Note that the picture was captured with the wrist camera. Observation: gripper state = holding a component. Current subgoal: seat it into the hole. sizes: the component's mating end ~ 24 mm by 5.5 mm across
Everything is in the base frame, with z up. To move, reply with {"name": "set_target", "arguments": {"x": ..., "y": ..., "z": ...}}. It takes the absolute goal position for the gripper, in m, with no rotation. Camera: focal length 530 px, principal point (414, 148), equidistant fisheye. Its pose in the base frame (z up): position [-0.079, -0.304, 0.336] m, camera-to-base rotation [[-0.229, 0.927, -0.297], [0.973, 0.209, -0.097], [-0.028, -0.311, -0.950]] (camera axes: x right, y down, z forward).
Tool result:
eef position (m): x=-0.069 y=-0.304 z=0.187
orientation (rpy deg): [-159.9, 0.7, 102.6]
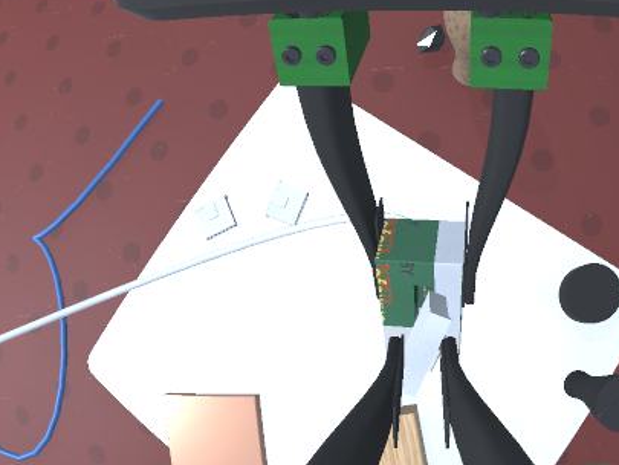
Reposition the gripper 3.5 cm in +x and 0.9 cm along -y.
{"name": "set_target", "arguments": {"x": -0.034, "y": -0.313, "z": 0.187}}
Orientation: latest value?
[-159.9, 0.7, 102.6]
